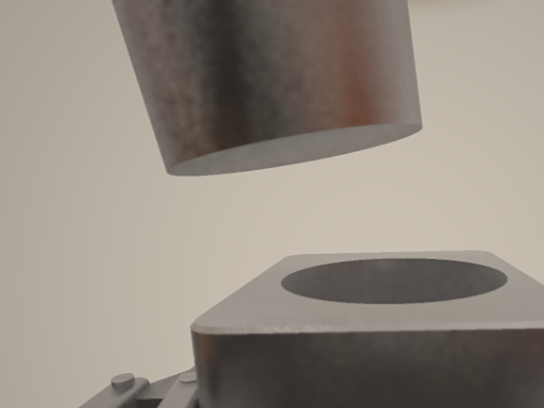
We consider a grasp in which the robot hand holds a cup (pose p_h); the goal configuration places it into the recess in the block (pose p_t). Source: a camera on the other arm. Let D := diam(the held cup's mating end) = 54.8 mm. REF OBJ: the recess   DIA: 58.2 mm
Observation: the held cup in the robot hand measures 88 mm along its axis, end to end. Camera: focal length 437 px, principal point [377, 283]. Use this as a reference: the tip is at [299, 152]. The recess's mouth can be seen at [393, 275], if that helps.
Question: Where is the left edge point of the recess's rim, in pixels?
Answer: [282, 279]
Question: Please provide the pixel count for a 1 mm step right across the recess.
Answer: 3.8
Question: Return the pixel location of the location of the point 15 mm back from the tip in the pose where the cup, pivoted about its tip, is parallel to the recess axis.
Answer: [295, 79]
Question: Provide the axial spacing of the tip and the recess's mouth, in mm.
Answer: 31
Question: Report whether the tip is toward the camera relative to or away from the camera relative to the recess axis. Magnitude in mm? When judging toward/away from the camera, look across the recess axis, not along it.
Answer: 11 mm toward
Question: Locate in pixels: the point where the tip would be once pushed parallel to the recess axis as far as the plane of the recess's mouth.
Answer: [307, 288]
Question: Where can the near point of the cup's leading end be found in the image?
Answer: [280, 138]
